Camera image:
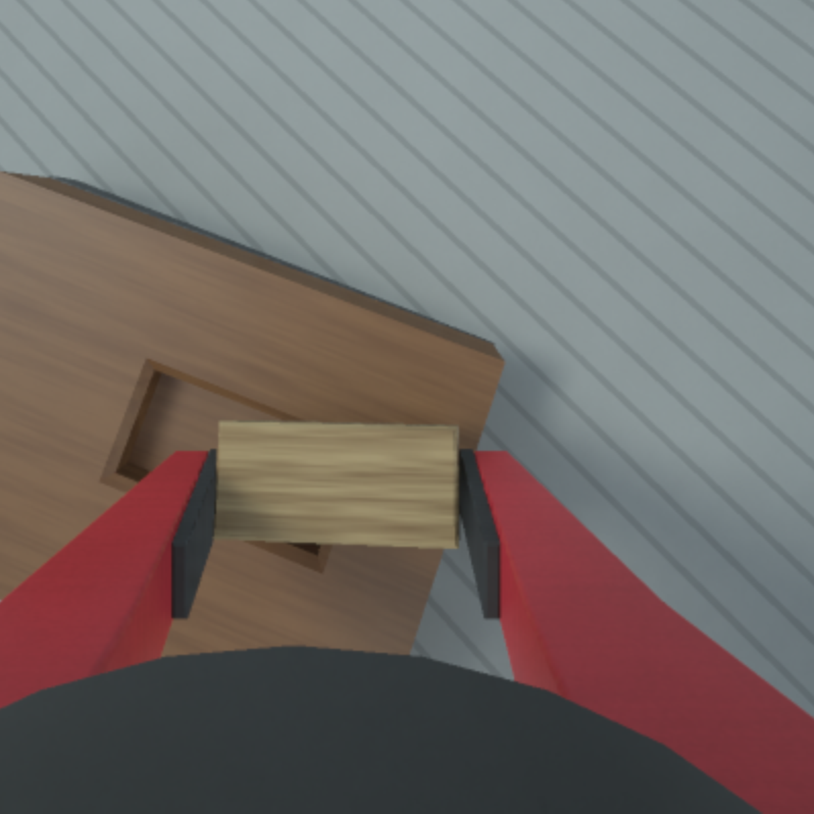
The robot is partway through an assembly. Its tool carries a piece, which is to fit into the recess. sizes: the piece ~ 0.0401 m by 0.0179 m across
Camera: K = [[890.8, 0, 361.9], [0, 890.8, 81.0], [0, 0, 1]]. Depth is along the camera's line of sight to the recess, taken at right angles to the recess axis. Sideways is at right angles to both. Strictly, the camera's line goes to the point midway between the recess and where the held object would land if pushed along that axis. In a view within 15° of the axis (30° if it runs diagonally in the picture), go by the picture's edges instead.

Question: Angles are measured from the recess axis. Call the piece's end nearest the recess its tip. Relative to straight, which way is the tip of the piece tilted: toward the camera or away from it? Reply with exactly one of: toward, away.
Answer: away
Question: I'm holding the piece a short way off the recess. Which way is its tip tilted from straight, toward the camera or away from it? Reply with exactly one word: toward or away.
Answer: away
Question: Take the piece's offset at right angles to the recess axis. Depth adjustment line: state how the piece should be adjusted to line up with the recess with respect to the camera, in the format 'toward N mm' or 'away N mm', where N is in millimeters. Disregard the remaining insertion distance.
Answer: away 11.7 mm
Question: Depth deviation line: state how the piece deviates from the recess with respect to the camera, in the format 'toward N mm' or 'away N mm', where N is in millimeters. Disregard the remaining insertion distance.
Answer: toward 11.7 mm
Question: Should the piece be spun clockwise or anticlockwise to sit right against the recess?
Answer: clockwise
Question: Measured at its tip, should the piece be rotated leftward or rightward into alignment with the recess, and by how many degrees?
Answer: Leftward, 8°
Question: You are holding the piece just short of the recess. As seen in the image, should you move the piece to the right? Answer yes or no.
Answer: No
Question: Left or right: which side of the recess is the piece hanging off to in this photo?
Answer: right
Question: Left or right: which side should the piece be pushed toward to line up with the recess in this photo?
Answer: left
